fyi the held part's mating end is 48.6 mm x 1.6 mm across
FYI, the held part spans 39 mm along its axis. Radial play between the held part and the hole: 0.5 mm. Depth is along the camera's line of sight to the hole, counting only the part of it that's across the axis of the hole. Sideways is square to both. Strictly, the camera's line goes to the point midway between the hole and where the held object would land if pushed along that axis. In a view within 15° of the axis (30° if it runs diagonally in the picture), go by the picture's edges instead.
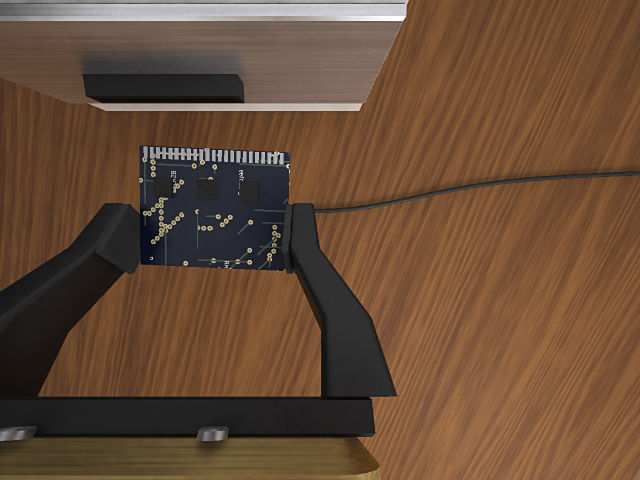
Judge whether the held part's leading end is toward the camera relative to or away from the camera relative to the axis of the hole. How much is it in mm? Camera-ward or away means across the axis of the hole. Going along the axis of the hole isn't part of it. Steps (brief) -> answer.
Leading end at (215, 149), hole at (168, 100)
Gap along the axis ≈ 19.6 mm
Pushed straight in, it lands at (210, 83)
Its miss has a component of 24.3 px toward the camera
Scale that way ≈ 1.16 px/mm
Offset = 24.3 / 1.16 = 20.9 mm
Answer: toward, 20.9 mm
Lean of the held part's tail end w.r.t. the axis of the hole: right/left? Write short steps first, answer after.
Leading end at (215, 149)
30 mm back along its center line: (214, 240)
If it were straight, that would be at (222, 239)
The difference has a component of 8.3 px left
At about 3.17 px/mm, that's 8.3 / 3.17 = 2.6 mm
Its tail end leans asin(2.6 / 30) = 5° that way, so its leading end points right
Answer: left
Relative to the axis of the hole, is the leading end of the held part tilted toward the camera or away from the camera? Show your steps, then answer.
If it were straight, the held part would be seen about 80° from end-on
It's seen about 75° from end-on
Its tail end leans 80 - 75 = 5° toward the camera, so its leading end points away from the camera
Answer: away
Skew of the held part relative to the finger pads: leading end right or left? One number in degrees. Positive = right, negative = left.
3
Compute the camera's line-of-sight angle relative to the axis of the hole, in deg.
72°
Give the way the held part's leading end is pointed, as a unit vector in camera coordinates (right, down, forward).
[0.04, -1.00, -0.07]
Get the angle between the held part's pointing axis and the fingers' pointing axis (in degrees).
38°
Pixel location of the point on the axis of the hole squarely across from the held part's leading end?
(174, 156)
